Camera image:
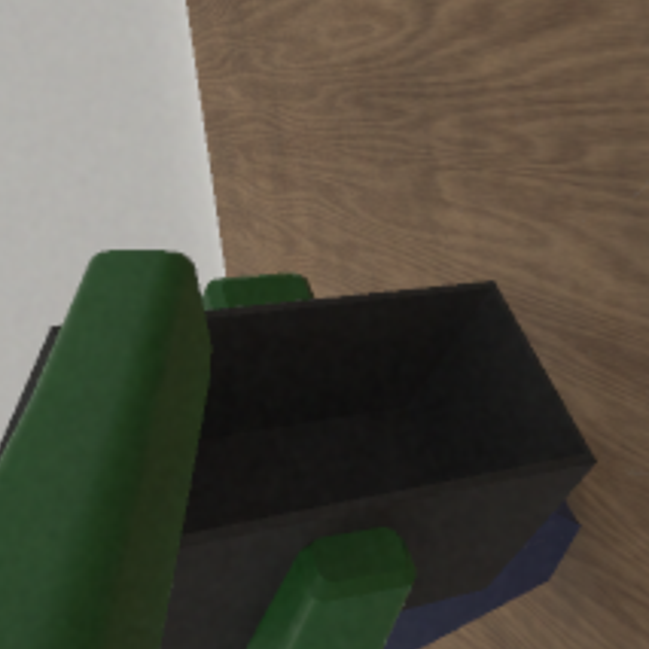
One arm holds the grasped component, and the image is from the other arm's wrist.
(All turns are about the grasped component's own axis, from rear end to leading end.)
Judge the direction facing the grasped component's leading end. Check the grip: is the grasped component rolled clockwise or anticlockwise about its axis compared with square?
Anticlockwise
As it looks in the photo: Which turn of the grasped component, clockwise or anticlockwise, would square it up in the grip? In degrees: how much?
6 deg clockwise
